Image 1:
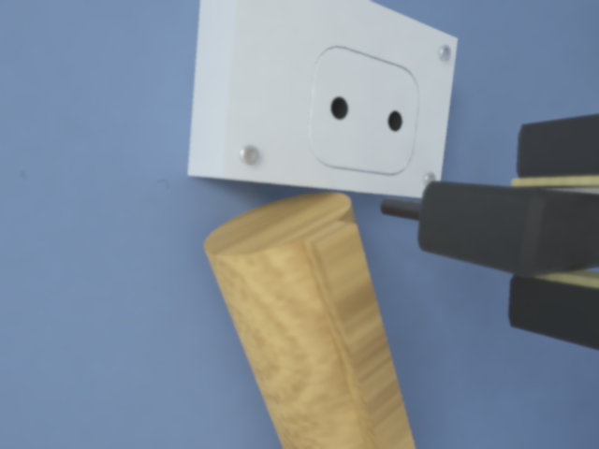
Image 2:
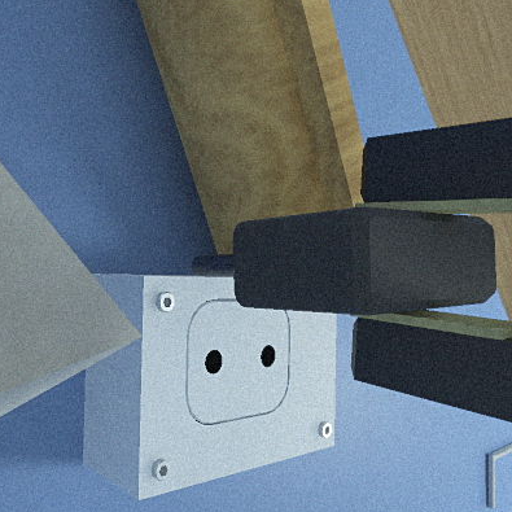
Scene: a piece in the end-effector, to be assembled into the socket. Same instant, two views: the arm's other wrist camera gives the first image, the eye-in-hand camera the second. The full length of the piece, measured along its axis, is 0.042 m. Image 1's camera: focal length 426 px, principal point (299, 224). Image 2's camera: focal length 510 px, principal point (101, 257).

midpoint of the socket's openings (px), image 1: (368, 115)
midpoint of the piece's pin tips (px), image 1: (411, 206)
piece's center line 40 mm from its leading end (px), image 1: (577, 231)
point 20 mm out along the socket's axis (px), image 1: (431, 106)
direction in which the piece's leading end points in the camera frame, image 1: [-0.56, -0.15, 0.82]
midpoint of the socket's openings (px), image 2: (242, 358)
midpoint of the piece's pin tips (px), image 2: (230, 265)
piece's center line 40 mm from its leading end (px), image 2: (424, 260)
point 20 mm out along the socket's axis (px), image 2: (316, 374)
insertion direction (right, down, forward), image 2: [-0.54, 0.00, 0.84]
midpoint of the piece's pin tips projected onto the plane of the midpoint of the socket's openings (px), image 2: (208, 265)
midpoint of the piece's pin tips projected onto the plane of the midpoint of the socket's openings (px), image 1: (392, 204)
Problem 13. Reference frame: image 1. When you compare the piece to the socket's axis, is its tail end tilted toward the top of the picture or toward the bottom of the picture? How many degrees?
down, 2°
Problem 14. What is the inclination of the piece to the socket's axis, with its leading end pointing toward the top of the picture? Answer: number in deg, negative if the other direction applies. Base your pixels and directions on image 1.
2
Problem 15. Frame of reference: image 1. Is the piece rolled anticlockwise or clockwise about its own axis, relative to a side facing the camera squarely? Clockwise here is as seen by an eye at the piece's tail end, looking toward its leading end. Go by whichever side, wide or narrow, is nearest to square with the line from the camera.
anticlockwise
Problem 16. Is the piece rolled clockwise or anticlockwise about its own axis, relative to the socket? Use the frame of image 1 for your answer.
anticlockwise
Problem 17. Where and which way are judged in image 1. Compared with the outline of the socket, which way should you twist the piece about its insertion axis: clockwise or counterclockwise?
Twist it clockwise.
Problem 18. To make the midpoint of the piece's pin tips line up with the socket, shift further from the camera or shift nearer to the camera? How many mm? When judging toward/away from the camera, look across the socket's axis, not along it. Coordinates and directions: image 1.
nearer, 9.3 mm
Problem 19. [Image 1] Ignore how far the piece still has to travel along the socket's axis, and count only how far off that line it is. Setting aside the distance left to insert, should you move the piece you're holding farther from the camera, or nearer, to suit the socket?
Nearer
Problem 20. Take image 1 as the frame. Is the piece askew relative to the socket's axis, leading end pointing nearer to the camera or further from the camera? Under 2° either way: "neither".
neither
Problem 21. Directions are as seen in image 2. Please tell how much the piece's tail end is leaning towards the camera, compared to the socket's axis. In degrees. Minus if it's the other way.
1
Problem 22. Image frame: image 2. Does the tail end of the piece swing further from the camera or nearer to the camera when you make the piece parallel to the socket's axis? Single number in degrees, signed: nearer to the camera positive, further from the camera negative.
-1
